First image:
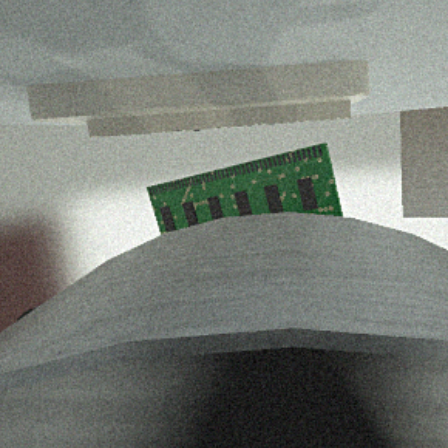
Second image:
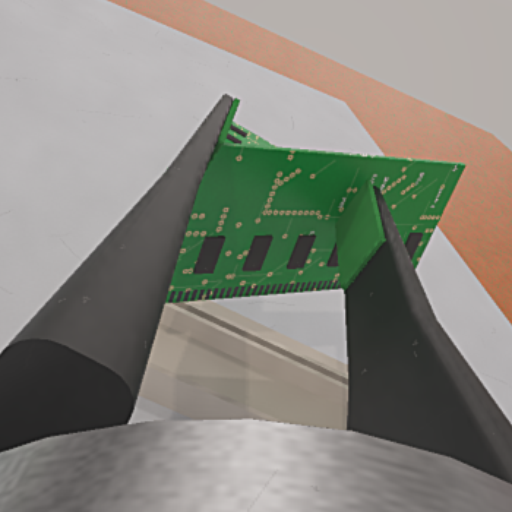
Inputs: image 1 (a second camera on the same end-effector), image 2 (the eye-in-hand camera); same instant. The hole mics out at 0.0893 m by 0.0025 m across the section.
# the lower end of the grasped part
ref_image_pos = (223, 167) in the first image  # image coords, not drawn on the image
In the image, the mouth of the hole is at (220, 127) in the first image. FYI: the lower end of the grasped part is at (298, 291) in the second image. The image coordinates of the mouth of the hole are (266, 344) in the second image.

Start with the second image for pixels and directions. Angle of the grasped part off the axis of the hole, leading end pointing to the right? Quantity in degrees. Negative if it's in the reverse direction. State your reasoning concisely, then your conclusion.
Leading end at (298, 291)
30 mm back along its center line: (333, 206)
If it were straight, that would be at (349, 211)
The difference has a component of 16.7 px to the left
At about 3.61 px/mm, that's 16.7 / 3.61 = 4.6 mm
Its tail end leans asin(4.6 / 30) = 9° that way, so its leading end points to the right
=> 9
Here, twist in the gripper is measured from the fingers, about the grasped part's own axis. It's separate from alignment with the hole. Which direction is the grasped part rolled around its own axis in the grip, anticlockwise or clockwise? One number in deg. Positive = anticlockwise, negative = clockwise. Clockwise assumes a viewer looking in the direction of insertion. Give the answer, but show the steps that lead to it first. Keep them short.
Across its leading end, its midline runs from (160, 302) to (402, 282)
Square in the fingers, that would run from (160, 248) to (429, 332)
So it's rolled about 30° anticlockwise
=> 30
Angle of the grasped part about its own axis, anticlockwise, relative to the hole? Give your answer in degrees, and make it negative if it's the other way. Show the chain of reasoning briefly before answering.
Across its leading end, its midline runs from (160, 302) to (402, 282)
Matched to the hole, that would run from (160, 248) to (429, 331)
So it's rolled about 30° anticlockwise
=> 30
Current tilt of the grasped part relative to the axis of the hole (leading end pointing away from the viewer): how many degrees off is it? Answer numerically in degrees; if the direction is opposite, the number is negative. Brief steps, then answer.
If it were straight, the grasped part would be seen about 58° from end-on
It's seen about 55° from end-on
Its tail end leans 58 - 55 = 3° toward the viewer, so its leading end points away from the viewer
=> 3
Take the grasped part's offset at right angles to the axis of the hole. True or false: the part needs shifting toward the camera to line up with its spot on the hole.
True
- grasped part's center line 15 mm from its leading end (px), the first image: (233, 205)
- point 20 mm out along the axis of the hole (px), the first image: (226, 183)
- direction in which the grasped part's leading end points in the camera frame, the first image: [-0.24, -0.96, -0.16]
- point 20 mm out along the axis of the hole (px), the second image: (300, 292)
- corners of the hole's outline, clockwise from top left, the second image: (130, 277), (394, 400), (395, 407), (127, 282)
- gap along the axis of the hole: 14.7 mm
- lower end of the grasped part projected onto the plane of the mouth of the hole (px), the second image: (274, 327)
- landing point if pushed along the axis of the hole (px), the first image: (219, 128)
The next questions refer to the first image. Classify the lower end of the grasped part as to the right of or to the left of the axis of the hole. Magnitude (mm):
left, 0.6 mm
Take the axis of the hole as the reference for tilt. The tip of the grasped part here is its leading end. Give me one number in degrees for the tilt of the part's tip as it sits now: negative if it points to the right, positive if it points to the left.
+9°
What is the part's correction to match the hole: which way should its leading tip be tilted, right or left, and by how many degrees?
Right, 9 degrees
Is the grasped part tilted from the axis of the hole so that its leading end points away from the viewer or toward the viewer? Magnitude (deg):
away, 3°
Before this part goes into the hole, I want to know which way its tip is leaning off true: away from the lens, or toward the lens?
Away from the lens
